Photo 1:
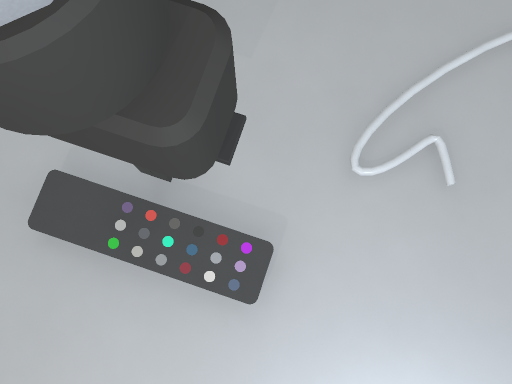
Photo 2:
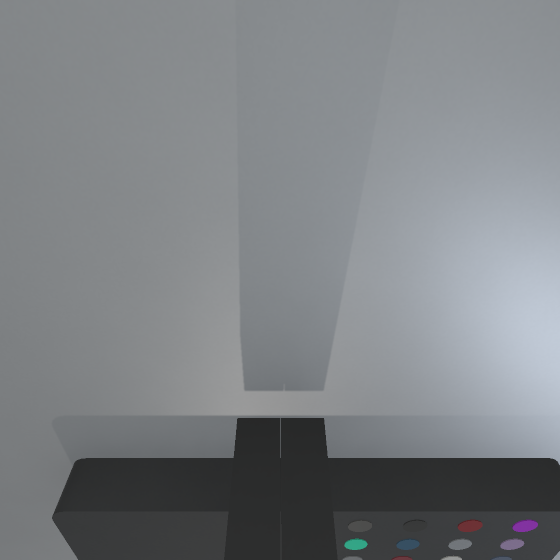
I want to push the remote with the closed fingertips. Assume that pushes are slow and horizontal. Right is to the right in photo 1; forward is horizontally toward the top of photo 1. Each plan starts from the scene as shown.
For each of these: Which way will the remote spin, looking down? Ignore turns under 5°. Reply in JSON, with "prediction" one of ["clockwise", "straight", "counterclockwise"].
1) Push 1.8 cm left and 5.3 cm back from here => {"prediction": "counterclockwise"}
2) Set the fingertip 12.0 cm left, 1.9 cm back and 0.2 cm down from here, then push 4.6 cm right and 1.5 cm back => {"prediction": "straight"}
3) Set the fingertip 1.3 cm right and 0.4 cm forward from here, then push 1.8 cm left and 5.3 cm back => {"prediction": "straight"}
